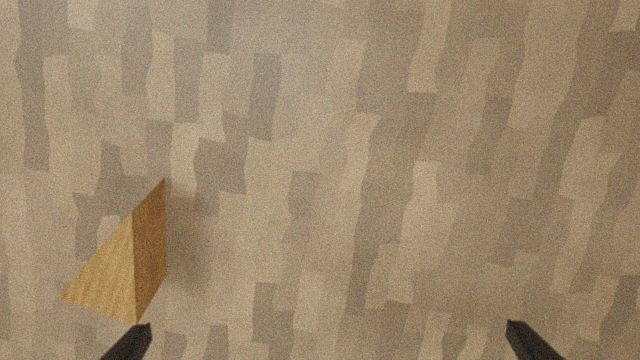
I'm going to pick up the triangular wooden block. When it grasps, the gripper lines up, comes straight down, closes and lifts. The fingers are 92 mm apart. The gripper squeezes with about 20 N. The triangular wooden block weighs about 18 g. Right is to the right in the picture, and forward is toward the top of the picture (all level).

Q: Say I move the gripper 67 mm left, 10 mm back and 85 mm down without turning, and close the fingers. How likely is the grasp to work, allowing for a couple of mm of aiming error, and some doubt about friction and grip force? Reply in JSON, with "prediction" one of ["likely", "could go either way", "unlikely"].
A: {"prediction": "likely"}
